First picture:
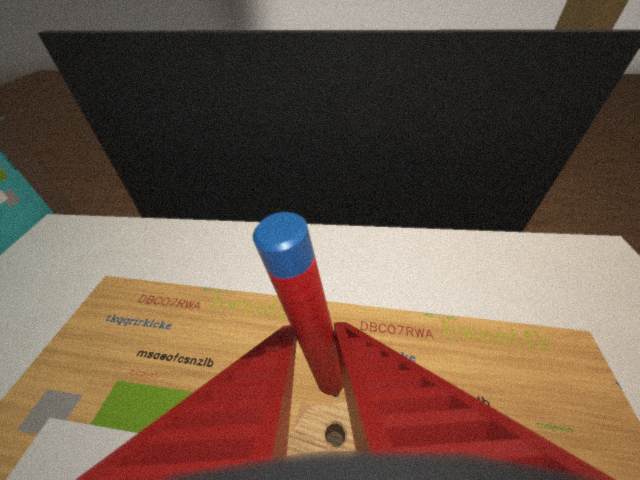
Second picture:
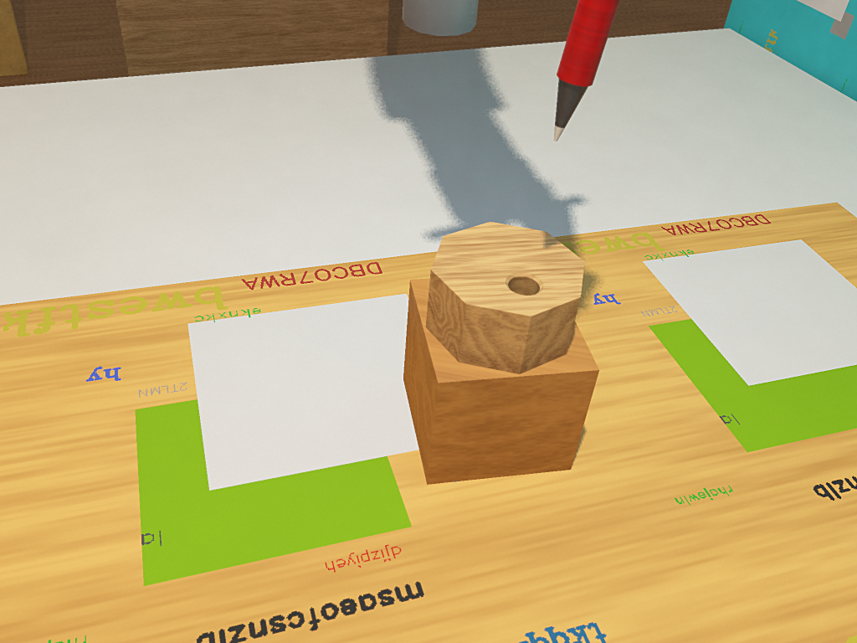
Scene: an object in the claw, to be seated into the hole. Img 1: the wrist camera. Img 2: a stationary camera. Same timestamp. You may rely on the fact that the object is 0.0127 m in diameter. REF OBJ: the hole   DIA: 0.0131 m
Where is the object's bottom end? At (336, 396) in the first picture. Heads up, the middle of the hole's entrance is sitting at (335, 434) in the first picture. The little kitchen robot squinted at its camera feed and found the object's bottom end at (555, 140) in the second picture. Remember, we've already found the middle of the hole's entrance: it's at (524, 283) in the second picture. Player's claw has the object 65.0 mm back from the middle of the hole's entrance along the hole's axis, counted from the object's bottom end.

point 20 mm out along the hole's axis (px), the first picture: (335, 426)
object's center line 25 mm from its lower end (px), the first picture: (330, 377)
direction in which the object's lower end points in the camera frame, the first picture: [0.15, 0.70, 0.70]
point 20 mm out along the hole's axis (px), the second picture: (531, 243)
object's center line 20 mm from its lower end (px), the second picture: (572, 86)
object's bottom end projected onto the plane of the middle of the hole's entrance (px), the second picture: (527, 286)
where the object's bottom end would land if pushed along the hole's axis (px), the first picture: (334, 431)

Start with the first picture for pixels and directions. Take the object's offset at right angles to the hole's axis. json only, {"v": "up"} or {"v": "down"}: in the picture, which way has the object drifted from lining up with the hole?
{"v": "up"}

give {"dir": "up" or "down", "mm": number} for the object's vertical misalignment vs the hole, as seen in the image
{"dir": "up", "mm": 1.9}

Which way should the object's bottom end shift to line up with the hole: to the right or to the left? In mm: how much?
0.5 mm right

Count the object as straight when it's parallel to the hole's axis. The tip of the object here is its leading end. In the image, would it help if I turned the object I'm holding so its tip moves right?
No

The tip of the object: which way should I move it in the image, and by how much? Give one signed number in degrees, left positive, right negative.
8°

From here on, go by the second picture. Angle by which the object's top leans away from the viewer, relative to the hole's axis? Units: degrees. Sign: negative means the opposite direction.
+5

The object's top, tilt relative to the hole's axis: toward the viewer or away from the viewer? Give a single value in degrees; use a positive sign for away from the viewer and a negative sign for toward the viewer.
+5

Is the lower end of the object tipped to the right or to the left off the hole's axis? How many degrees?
6° left

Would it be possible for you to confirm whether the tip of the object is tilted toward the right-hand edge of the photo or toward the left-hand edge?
It is tilted toward the left-hand edge.
